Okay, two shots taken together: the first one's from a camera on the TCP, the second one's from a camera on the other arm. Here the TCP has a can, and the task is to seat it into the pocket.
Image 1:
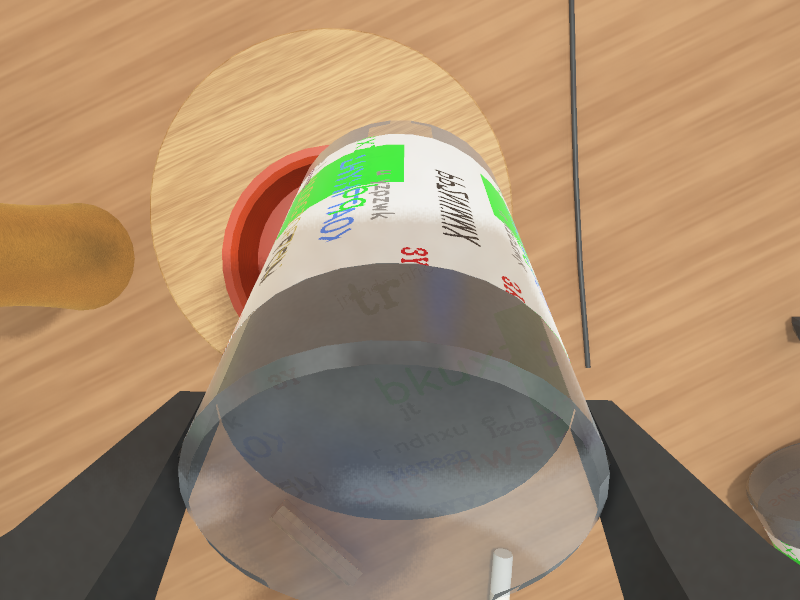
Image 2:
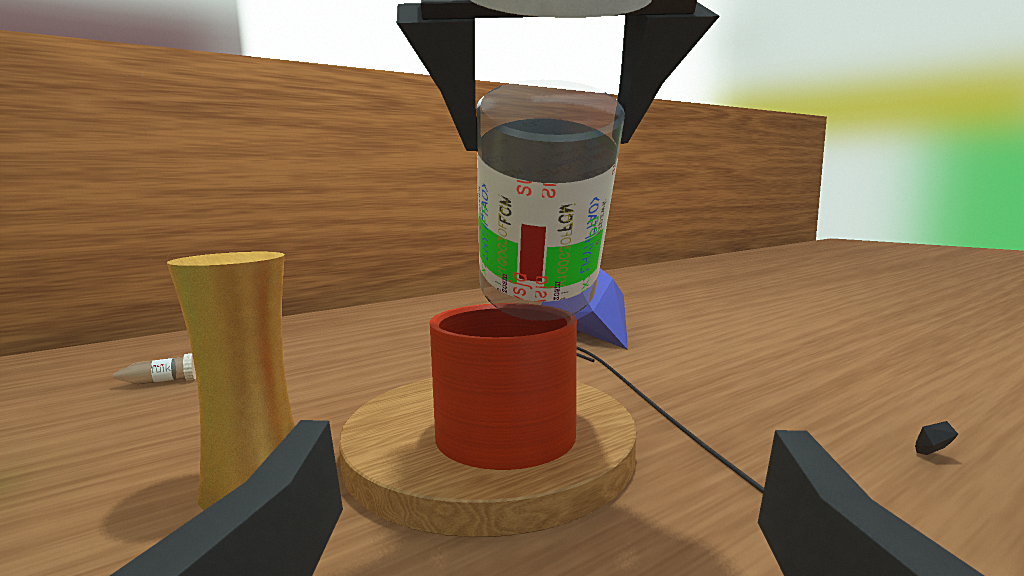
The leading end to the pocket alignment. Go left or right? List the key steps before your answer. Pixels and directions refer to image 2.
Leading end at [537, 283], pocket at [503, 318]
Gap along the axis ≈ 16.4 mm
Pushed straight in, it lands at [537, 311]
Its miss has a component of 35.0 px right
Scale that way ≈ 1.83 px/mm
Offset = 35.0 / 1.83 = 19.1 mm
So: Left
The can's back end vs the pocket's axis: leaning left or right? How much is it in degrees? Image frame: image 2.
3° right
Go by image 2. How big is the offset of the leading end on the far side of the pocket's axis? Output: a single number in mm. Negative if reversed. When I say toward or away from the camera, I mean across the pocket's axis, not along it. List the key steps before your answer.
Leading end at [537, 283], pocket at [503, 318]
Gap along the axis ≈ 16.4 mm
Pushed straight in, it lands at [537, 311]
Its miss has a component of 6.3 px away from the camera
Scale that way ≈ 0.43 px/mm
Offset = 6.3 / 0.43 = 14.7 mm
So: 14.7
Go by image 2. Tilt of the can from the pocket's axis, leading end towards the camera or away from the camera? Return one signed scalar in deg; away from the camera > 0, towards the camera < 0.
30
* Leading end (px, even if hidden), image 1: [399, 223]
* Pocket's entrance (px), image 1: [336, 260]
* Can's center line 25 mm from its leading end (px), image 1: [398, 263]
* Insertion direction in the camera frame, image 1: [-0.03, -0.07, 1.00]
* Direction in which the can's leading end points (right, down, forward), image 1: [0.01, -0.56, 0.83]
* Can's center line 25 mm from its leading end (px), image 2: [540, 246]
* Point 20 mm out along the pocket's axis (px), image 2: [502, 281]
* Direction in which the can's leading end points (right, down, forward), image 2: [-0.01, 0.76, 0.65]
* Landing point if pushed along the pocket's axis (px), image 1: [398, 227]
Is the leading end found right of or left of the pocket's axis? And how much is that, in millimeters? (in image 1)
21.4 mm right
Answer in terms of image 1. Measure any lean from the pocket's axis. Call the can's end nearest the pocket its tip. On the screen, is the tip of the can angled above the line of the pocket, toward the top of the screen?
Yes
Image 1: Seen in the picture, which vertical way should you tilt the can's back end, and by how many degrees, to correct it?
Up, 30°
